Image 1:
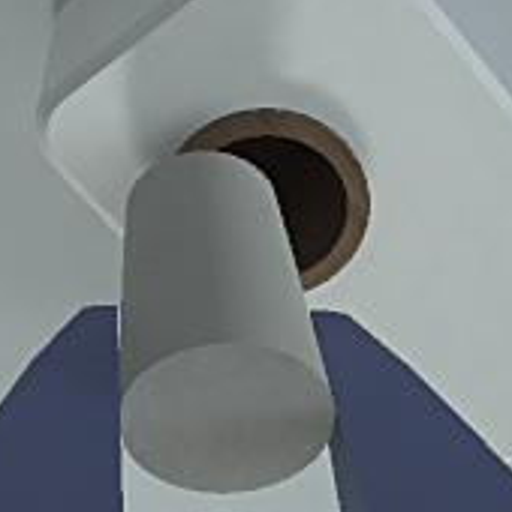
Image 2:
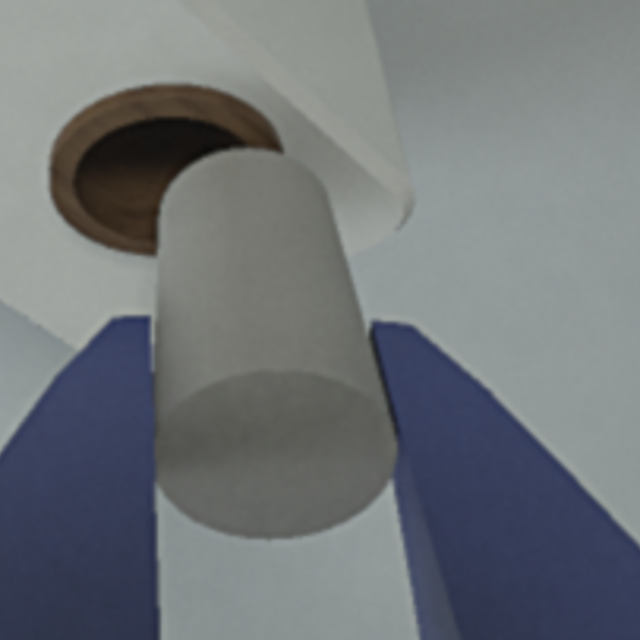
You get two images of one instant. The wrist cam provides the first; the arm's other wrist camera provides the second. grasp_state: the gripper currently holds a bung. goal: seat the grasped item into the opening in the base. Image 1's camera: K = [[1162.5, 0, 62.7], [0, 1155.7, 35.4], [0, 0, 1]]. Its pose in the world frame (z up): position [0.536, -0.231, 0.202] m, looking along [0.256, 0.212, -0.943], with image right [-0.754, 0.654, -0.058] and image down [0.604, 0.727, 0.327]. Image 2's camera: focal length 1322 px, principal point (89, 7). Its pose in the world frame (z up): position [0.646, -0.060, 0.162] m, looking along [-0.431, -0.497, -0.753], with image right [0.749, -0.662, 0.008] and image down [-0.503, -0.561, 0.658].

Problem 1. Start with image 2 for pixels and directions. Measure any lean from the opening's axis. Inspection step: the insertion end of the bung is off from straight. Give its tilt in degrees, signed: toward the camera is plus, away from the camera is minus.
-11.1°

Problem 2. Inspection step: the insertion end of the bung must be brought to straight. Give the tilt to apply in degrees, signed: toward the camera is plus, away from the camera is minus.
11.1°

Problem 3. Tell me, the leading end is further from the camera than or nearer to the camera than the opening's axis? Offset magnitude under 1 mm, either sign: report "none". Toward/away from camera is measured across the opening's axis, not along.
Further

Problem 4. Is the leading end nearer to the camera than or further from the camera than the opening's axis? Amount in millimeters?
Further, 2.8 mm

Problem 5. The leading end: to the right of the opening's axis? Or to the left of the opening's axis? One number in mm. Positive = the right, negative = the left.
9.1

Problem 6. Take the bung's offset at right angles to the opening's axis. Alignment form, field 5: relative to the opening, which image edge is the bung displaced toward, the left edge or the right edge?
Right edge
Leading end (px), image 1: (200, 212)
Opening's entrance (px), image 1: (264, 210)
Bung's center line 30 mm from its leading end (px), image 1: (220, 375)
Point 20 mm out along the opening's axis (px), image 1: (281, 284)
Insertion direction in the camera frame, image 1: [0.06, -0.33, 0.94]
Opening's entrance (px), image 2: (167, 182)
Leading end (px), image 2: (245, 218)
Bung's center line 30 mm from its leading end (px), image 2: (267, 405)
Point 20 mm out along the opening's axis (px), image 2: (176, 316)
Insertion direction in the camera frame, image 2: [-0.01, -0.66, 0.75]
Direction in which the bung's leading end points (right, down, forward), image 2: [0.03, -0.50, 0.86]
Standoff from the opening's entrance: 4.4 mm
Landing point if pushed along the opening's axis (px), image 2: (241, 190)
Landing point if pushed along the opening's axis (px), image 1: (199, 197)

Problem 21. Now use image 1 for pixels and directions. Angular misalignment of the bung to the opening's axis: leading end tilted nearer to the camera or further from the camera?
Nearer

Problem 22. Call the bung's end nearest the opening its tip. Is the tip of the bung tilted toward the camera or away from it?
toward
